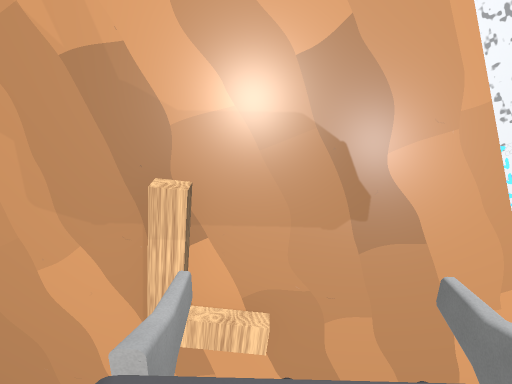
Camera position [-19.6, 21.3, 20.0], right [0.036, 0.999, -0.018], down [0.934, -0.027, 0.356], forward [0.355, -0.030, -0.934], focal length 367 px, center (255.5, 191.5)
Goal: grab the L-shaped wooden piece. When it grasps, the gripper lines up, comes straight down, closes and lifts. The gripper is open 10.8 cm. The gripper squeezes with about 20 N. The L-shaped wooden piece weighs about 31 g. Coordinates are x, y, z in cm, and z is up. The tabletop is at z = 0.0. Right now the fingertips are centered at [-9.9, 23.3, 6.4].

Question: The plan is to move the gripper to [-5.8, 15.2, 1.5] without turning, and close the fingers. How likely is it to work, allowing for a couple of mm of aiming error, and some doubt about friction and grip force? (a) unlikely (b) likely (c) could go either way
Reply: c

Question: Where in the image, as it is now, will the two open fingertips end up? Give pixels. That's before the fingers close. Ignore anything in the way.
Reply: [81, 297] and [258, 301]

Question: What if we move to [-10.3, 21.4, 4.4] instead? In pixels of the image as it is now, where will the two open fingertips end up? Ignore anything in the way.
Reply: [161, 255] and [382, 260]

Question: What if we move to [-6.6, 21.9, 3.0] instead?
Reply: [184, 298] and [378, 303]

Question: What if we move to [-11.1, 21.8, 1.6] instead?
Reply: [178, 215] and [375, 219]

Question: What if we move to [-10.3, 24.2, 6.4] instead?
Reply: [211, 276] and [461, 281]

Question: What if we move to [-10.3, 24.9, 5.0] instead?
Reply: [231, 260] and [462, 265]

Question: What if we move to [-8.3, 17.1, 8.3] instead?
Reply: [38, 347] and [300, 354]

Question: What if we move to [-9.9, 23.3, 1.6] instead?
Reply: [207, 234] and [400, 238]
